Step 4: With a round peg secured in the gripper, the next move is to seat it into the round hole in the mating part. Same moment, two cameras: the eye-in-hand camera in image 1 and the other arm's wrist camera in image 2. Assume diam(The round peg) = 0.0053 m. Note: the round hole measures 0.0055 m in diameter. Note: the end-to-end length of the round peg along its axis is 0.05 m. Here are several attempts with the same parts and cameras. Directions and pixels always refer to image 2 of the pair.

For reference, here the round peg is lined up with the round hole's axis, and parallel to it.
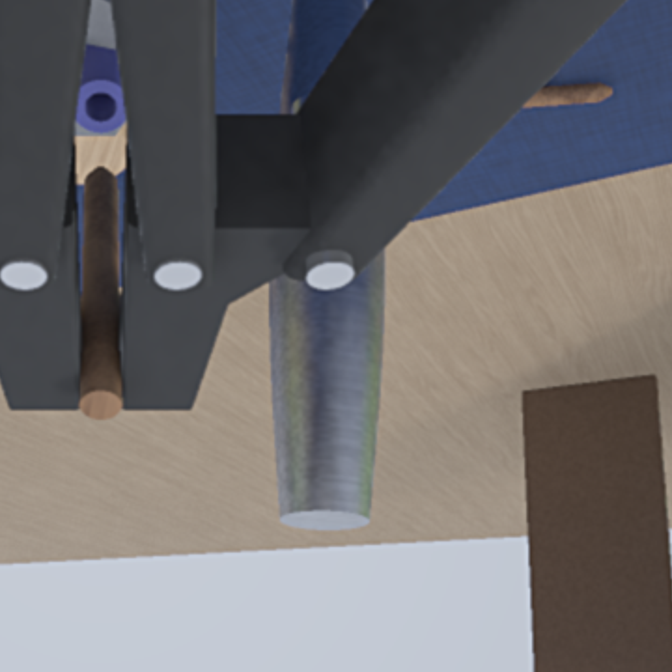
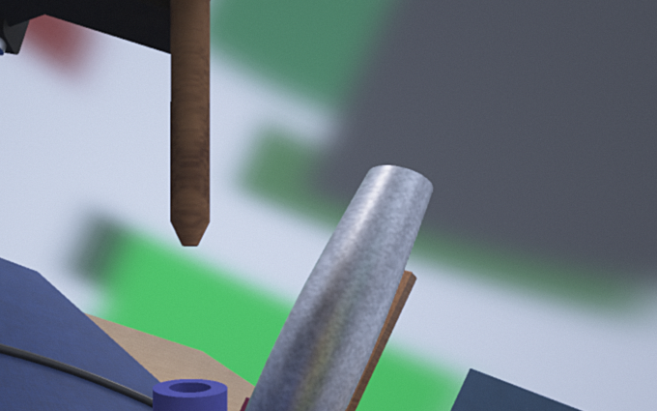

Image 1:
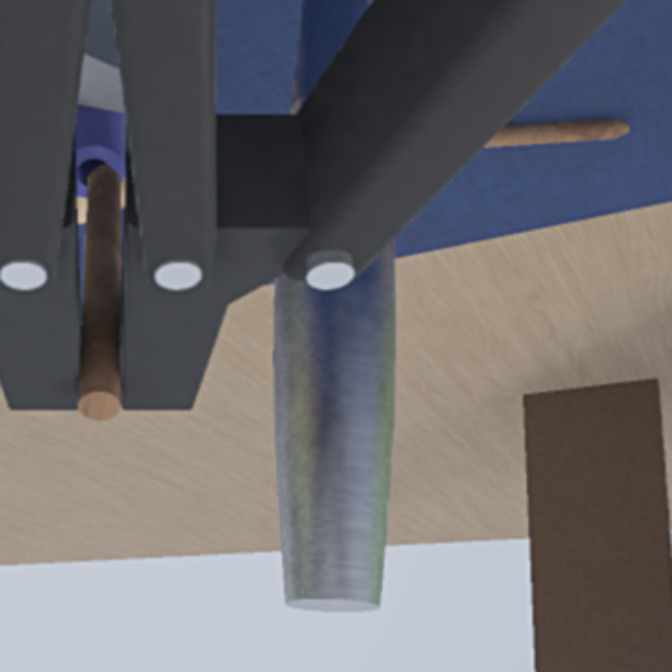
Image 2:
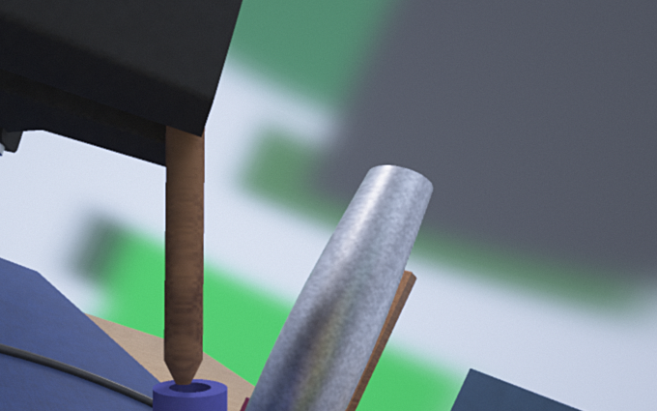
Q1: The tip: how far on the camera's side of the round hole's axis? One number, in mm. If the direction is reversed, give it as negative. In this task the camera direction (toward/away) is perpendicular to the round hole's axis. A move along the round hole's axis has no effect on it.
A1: -2

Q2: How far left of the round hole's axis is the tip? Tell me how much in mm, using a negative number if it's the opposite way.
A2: 1

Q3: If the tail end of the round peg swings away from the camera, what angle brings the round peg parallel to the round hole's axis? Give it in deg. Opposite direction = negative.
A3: 1

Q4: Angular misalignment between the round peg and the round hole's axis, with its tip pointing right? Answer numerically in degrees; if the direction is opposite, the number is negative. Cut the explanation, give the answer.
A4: -1
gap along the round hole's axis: 0 mm

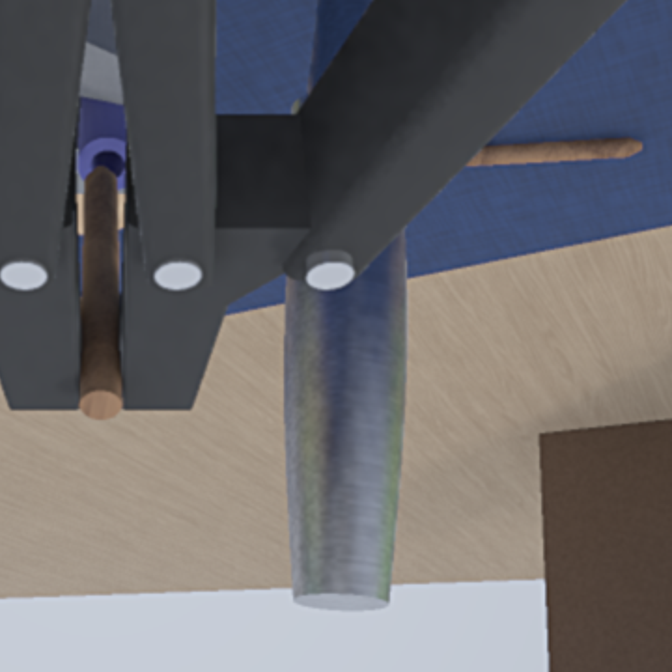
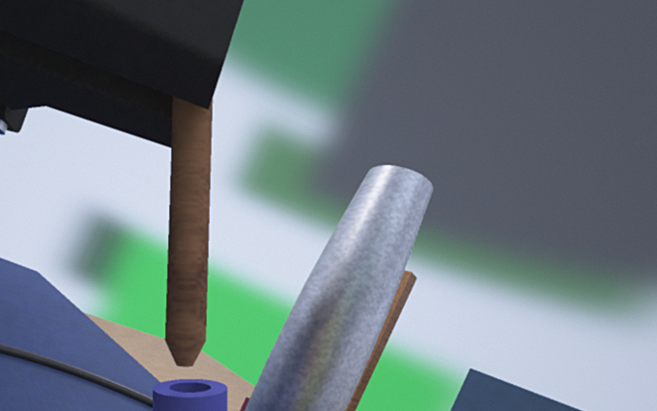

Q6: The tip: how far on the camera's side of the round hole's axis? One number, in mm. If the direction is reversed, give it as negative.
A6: 1

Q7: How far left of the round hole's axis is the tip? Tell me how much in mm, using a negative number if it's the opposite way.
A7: 1

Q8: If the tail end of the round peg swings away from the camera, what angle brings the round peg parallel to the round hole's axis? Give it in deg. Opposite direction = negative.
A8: -1

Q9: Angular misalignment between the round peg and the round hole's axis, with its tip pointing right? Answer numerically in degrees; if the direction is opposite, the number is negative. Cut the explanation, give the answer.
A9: -2
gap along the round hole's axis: 3 mm
